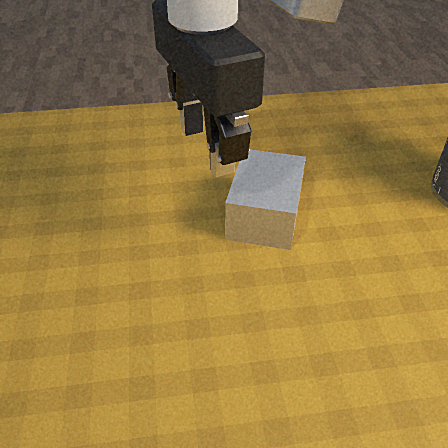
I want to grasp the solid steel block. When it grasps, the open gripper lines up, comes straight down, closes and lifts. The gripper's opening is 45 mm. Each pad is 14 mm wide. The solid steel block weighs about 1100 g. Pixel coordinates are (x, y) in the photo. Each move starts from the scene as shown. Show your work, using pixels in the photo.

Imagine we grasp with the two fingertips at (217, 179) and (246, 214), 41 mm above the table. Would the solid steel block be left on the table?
Way in: clear.
Between the pads: nothing. They close 3 mm short of it.
Answer: Yes.

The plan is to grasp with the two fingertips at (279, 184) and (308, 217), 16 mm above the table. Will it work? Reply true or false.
Way in: a finger hits the solid steel block at (274, 165).
Answer: false
